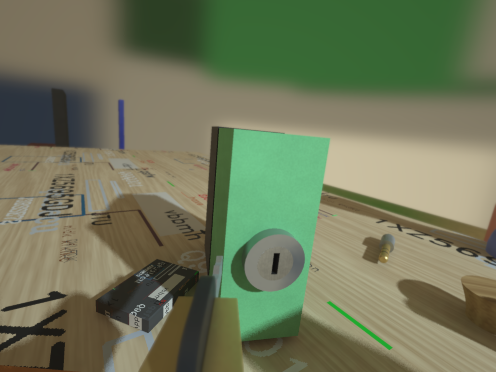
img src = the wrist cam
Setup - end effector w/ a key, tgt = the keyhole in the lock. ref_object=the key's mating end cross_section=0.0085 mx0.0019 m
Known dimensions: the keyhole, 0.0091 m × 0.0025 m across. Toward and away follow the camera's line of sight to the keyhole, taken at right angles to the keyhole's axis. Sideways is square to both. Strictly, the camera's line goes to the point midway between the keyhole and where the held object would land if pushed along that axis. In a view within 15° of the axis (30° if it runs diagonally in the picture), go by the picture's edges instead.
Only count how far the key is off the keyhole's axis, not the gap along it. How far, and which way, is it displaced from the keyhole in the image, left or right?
18.2 mm left
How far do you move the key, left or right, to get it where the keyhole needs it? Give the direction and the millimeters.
18.2 mm right
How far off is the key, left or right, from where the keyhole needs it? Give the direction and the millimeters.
18.2 mm left
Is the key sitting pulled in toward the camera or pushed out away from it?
Pulled in toward the camera, 12.4 mm.
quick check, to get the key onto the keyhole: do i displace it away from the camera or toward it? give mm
away from the camera, 12.4 mm
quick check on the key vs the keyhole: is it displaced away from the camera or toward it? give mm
toward the camera, 12.4 mm
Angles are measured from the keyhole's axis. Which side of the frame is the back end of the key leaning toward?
Left
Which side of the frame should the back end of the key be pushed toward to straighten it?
Right
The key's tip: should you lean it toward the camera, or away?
toward
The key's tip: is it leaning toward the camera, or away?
away
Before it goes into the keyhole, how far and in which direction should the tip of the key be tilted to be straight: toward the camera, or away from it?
4.8° toward the camera
